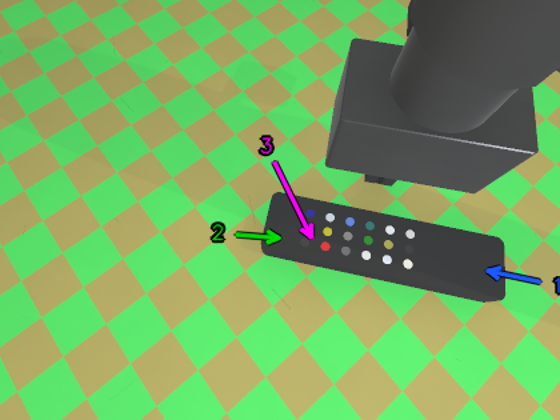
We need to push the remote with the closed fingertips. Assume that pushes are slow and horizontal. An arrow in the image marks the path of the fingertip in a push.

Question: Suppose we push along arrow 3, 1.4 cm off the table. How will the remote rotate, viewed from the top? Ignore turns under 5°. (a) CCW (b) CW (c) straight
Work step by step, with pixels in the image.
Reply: The push goes from (274, 162) to (311, 236).
In the image, it goes mostly down.
The center of mass is at (379, 246).
The push's line passes left of the center of mass.
Pushing down, left of the center of mass, turns it counterclockwise.
Answer: a
